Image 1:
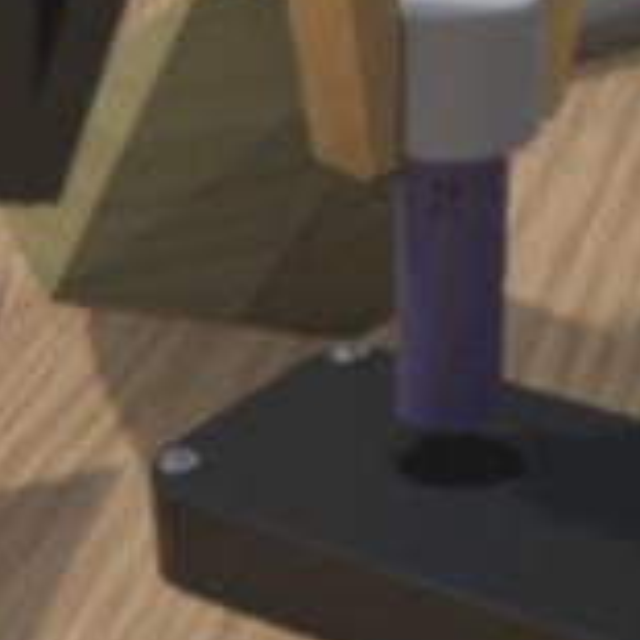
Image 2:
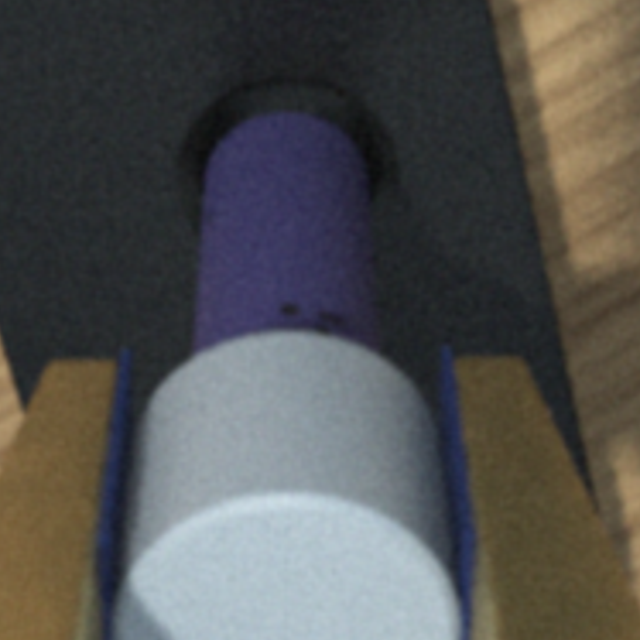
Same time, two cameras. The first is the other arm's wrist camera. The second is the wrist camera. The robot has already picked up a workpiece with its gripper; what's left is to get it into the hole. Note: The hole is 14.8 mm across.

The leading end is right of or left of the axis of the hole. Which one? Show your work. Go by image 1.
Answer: Leading end at (449, 407), hole at (462, 451)
Gap along the axis ≈ 4.9 mm
Pushed straight in, it lands at (449, 445)
Its miss has a component of 12.5 px left
Scale that way ≈ 8.64 px/mm
Offset = 12.5 / 8.64 = 1.4 mm
=> left
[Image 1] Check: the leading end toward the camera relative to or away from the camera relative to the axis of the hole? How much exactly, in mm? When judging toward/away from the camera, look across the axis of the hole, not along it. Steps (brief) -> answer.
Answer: Image 1: leading end at (449, 407), hole at (462, 451)
Image 2: leading end at (286, 184), hole at (288, 177)
Let g be the gap along the axis, d the offset away from image 1's camera, and s the offset to the right in image 1
s ≈ -1.4 mm
In image 1 it looks 5.1 mm out along the axis: 0.88 g + 0.47 d = 5.1
In image 2 it looks 0.6 mm out along the axis: 0.49 g - 0.66 d + 0.57 s = 0.6
Solving: g = 5.0 mm, d = 1.6 mm
=> away, 1.6 mm
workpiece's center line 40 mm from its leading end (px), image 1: (454, 64)
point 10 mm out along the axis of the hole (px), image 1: (462, 372)
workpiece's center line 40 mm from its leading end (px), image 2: (286, 539)
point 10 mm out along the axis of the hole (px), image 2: (285, 244)
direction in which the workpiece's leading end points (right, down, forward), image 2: [-0.03, -0.35, 0.94]
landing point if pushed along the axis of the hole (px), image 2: (287, 153)
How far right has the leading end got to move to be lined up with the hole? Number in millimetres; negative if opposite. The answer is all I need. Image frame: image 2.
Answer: 0.1
